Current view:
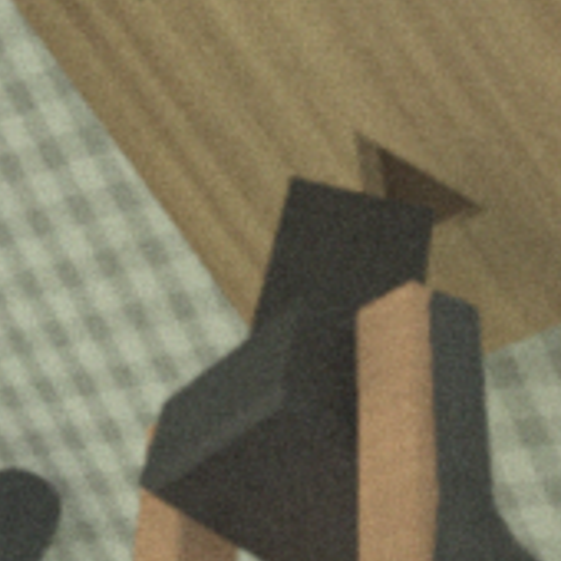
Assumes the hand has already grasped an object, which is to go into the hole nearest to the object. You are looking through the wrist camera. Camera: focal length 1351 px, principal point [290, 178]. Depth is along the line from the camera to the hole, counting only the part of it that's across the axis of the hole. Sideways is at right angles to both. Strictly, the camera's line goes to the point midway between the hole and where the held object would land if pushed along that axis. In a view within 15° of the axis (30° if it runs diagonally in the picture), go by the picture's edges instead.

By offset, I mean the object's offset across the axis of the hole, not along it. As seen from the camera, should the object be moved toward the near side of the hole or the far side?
far
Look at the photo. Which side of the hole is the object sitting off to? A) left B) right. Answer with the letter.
A
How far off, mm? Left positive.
2 mm
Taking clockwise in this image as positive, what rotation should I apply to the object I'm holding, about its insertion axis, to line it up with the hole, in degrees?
+6.2°
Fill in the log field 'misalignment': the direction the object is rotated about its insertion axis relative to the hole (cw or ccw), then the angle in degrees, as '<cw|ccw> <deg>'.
ccw 6.2
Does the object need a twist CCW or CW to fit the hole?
It needs a 6.2° twist CW.
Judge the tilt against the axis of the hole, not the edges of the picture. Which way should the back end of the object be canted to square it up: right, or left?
It should be canted left.
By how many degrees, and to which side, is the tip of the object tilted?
21.8° to the left
